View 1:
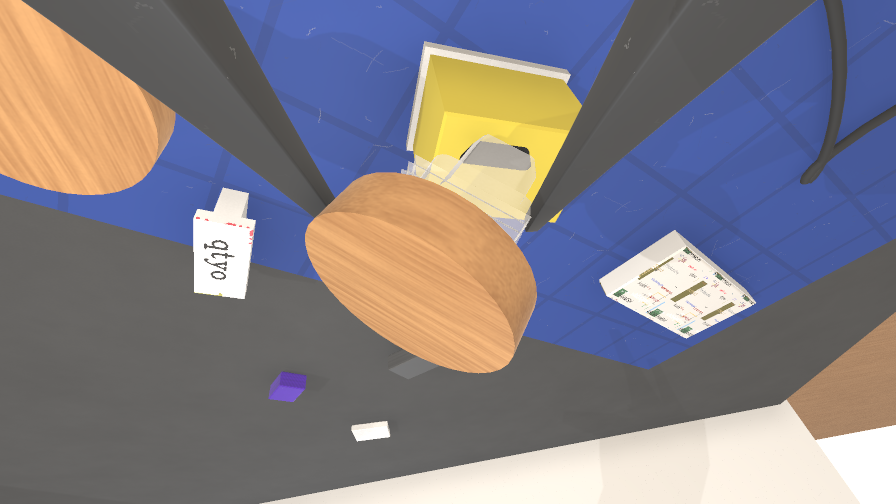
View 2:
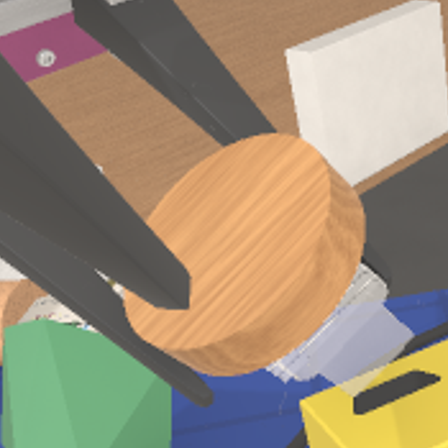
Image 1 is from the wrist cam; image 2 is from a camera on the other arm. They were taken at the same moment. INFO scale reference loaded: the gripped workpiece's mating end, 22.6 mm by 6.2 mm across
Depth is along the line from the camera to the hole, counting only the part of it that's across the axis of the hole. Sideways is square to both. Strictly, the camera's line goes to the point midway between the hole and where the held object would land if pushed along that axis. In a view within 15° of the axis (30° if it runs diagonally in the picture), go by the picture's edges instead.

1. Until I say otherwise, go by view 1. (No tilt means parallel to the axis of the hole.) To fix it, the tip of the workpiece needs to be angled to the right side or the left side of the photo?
It needs to be angled to the left side.

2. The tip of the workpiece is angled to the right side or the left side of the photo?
It is angled to the right side.

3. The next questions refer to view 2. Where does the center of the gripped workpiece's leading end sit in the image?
[379, 360]

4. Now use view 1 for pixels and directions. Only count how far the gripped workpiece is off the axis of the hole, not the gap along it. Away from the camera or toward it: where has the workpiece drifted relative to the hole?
Toward it

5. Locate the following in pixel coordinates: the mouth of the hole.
[498, 155]

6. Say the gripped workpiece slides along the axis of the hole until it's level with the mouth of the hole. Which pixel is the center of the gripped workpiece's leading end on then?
[503, 141]

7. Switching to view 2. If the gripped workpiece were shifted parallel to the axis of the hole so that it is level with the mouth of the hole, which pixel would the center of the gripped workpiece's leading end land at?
[382, 380]

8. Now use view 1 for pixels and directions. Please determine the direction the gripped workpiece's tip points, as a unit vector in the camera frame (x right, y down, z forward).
[0.46, -0.67, 0.58]

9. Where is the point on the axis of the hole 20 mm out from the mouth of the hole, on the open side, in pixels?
[512, 194]

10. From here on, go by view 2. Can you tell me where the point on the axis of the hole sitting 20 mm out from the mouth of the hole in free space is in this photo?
[383, 324]

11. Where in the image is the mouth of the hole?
[393, 389]

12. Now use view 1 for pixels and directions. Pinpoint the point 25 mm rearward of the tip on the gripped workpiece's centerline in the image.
[474, 201]

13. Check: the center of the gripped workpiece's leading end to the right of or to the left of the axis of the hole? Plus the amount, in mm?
3 mm right

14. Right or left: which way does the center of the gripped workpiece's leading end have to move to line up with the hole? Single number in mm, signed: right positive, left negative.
-3

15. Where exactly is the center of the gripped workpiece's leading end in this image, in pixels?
[507, 152]

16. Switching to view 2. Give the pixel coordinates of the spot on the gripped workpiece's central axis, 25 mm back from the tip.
[325, 317]
